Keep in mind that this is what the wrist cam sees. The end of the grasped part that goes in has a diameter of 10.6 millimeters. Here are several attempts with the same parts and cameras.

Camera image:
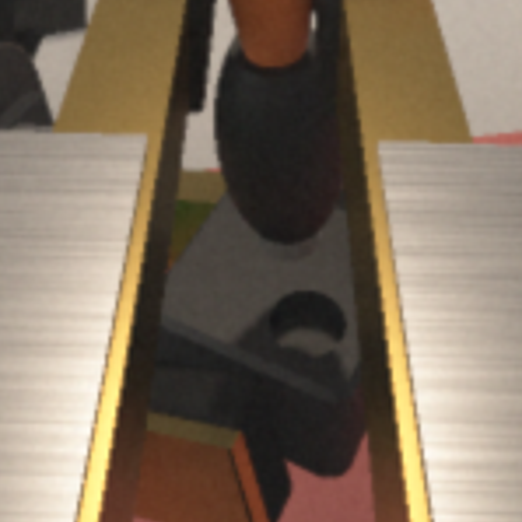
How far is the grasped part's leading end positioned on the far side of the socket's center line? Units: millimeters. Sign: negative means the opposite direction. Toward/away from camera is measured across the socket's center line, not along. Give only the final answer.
4.3
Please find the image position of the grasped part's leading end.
[289, 233]

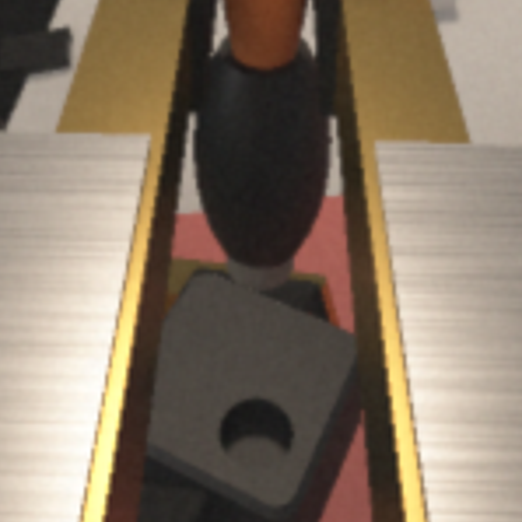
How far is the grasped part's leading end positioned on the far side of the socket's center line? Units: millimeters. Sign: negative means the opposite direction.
0.0
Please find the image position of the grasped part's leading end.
[259, 262]

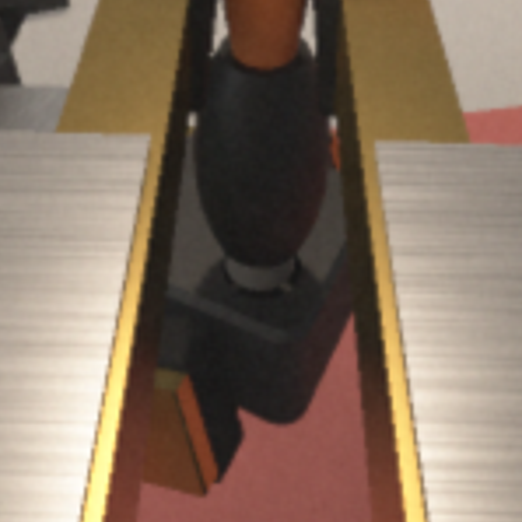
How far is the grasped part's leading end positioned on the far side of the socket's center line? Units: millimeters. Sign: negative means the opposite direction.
0.4
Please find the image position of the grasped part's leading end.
[259, 262]

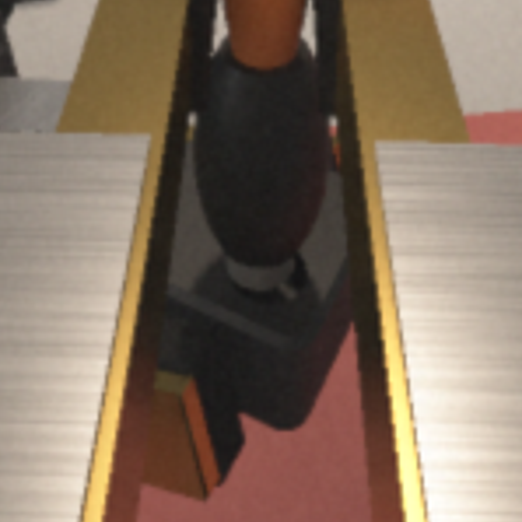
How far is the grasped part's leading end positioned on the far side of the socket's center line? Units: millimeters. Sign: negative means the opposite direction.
0.9
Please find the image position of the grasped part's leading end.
[259, 262]

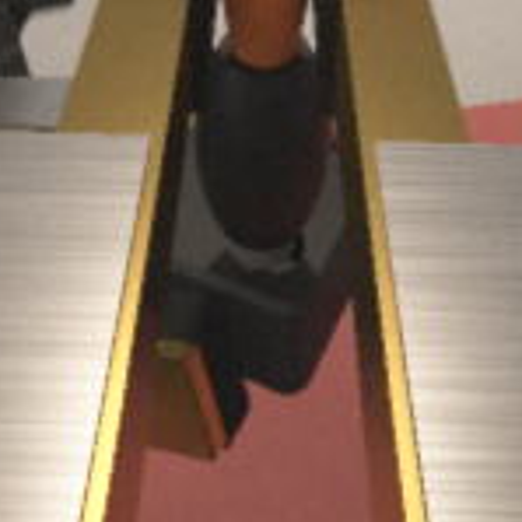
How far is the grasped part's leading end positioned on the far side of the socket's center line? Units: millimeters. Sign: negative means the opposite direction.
-1.2
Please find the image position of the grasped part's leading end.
[260, 241]

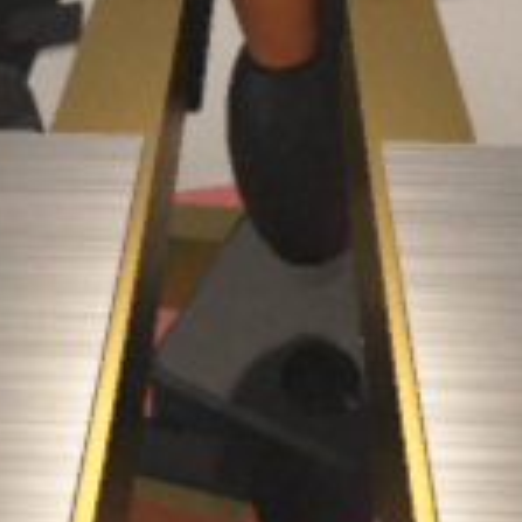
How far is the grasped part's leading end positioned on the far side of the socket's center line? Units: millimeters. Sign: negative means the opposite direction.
8.6
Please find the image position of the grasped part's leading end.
[314, 261]

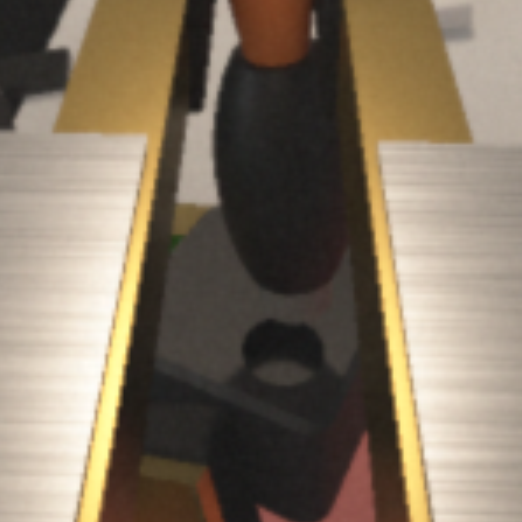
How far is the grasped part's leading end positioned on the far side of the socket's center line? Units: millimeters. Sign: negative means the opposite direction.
-0.2
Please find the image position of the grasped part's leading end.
[296, 298]

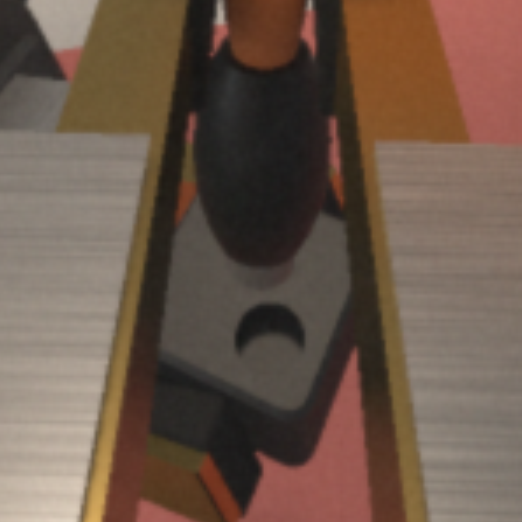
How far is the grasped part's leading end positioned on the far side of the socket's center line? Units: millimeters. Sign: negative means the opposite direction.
-4.1
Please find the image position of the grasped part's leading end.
[259, 262]
